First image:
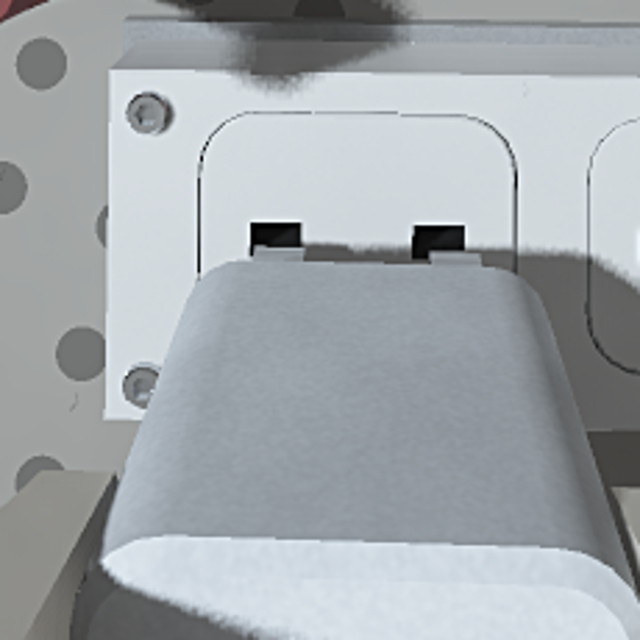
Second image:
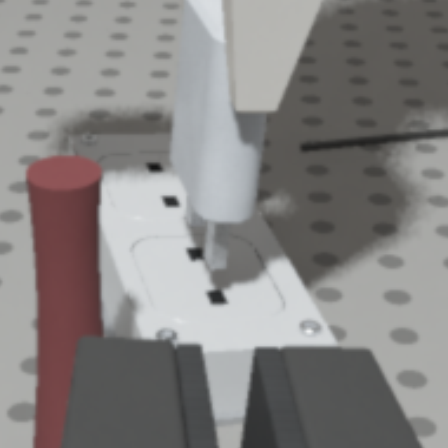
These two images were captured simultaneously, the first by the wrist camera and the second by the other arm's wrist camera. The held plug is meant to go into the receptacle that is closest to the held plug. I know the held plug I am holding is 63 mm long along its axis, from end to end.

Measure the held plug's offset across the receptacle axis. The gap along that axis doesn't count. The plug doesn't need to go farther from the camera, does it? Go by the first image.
Yes, it does.
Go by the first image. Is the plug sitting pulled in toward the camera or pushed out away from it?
Pulled in toward the camera, 1.0 mm.
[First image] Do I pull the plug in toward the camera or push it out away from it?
Push it out away from the camera, 1.0 mm.
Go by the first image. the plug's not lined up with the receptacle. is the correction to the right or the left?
to the left
